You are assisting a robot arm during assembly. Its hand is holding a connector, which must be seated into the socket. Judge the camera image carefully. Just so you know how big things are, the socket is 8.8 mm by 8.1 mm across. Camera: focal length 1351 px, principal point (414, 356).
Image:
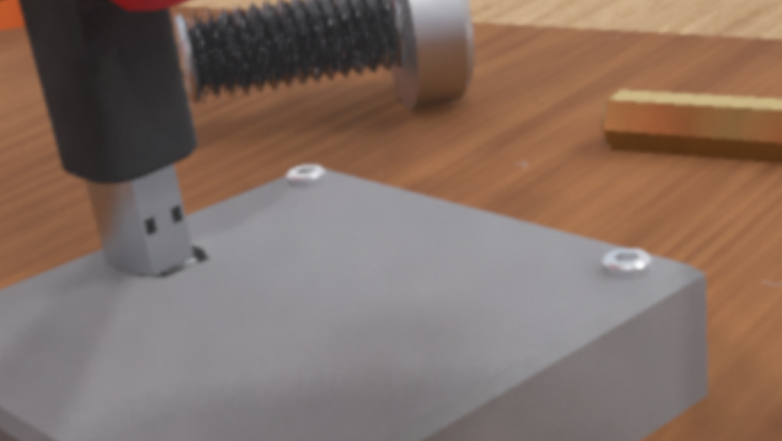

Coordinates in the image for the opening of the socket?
(166, 260)
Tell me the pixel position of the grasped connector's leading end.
(155, 260)
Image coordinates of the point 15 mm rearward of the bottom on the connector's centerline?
(125, 133)
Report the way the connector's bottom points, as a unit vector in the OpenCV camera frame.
[0.12, 0.87, 0.48]
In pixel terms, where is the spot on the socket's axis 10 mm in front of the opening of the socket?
(148, 176)
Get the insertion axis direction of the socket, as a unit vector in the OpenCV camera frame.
[0.11, 0.88, 0.45]
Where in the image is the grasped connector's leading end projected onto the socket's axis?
(166, 258)
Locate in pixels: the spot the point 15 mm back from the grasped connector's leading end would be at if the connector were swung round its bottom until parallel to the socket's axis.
(126, 131)
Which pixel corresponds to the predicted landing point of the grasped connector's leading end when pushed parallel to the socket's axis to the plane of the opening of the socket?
(155, 262)
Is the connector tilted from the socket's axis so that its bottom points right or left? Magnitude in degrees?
1 degree right
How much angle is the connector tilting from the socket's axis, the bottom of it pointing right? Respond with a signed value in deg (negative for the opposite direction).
1
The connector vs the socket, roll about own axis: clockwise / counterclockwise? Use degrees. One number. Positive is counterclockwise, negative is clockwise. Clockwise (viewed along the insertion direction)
2
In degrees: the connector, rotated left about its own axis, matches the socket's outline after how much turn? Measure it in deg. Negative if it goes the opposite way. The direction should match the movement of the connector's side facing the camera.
2
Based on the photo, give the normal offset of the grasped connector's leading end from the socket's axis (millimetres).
1.3
